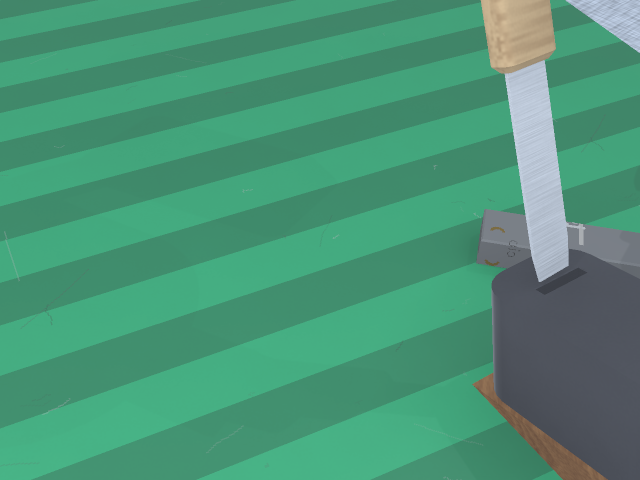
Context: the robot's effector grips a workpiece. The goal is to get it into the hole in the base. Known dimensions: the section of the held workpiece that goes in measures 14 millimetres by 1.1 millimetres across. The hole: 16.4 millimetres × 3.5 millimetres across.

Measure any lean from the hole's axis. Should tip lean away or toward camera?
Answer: away
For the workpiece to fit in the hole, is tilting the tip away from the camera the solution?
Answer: Yes
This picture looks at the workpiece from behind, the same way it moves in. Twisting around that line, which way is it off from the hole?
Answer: Counterclockwise.
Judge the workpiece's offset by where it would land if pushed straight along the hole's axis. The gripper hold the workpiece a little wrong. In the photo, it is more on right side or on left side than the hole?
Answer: Left side
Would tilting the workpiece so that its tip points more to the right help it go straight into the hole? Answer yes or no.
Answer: no
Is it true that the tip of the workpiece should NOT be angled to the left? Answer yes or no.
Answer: no
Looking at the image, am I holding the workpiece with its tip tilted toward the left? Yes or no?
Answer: No
